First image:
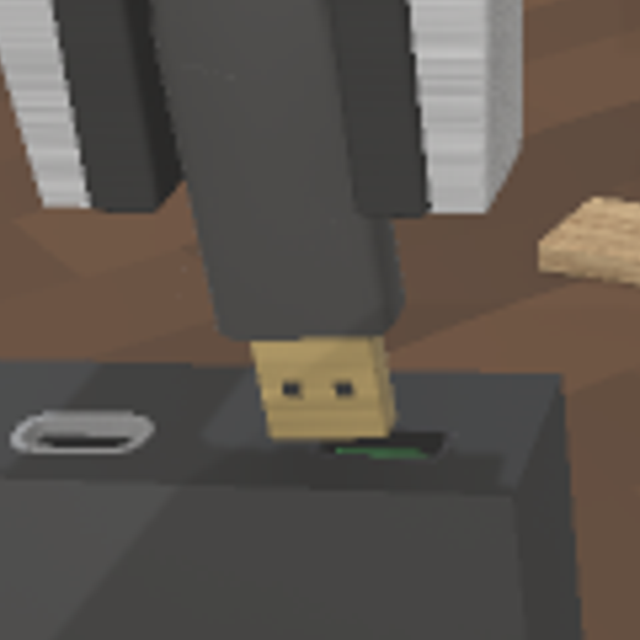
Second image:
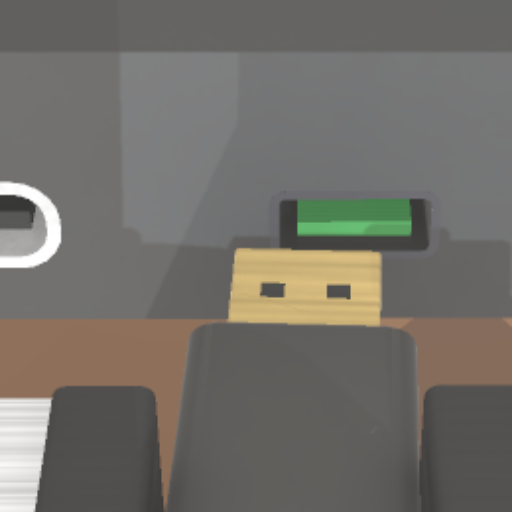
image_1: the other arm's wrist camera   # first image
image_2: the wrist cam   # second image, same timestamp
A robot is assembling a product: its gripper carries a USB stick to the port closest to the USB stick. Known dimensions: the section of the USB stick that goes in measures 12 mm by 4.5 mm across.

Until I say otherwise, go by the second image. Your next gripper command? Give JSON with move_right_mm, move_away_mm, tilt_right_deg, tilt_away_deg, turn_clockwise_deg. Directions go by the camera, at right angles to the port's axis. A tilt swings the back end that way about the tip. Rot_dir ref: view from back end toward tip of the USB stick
{"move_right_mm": 4.0, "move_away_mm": -2.4, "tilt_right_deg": 3, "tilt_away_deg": -1, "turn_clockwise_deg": 0}
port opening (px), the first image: (381, 442)
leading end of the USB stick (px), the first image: (334, 428)
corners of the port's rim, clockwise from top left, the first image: (327, 428), (448, 432), (437, 457), (314, 453)
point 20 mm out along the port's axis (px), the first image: (358, 261)
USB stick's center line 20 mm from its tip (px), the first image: (298, 246)
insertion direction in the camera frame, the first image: [0.04, 0.85, 0.53]
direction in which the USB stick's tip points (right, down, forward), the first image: [0.09, 0.84, 0.54]
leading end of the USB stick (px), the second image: (308, 270)
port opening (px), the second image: (354, 225)
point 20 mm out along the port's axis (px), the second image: (362, 378)
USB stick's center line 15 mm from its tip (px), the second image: (301, 388)
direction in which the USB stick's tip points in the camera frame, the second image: [0.03, -0.69, 0.73]
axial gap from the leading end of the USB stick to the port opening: 2.8 mm
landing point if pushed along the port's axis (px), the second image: (307, 250)
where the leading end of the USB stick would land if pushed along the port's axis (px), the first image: (337, 453)

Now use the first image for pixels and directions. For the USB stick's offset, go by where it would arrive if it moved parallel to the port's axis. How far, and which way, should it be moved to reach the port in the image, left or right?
4.5 mm right
